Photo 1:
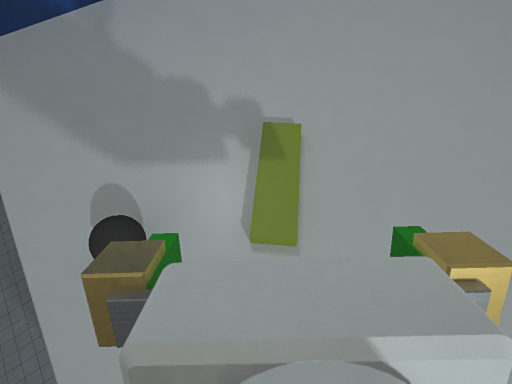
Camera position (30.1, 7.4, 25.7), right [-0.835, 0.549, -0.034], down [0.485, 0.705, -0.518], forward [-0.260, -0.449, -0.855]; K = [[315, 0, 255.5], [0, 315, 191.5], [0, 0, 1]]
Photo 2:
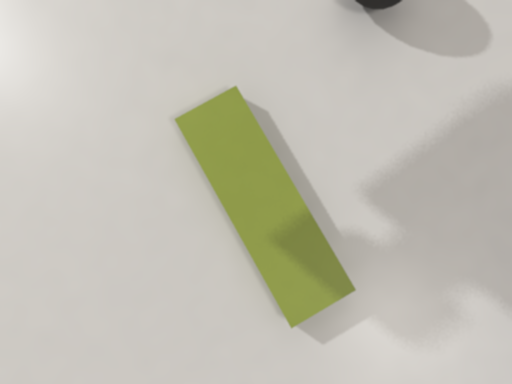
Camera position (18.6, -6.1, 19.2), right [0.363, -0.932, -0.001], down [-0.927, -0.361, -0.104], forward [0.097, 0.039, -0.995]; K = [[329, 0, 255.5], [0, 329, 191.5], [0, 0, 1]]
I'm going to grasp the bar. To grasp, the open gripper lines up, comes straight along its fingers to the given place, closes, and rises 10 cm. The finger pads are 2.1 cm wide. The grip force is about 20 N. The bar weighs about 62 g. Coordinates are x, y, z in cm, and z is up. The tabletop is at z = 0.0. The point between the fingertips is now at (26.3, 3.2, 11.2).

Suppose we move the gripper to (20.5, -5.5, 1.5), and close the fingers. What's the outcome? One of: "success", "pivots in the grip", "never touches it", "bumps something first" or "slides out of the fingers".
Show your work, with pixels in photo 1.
Open fingertips: (221, 180) and (331, 177)
Their height above the table: 1.5 cm
Way in: clear.
The fingers overlap it by 1.0 cm from their tips.
Width at the pads: 4.0 cm
Once gripped, the pads press on it about 10° from head-on.
Weight: about 62 g
Center of mass: (278, 178)
The pads can hold that.
Answer: success
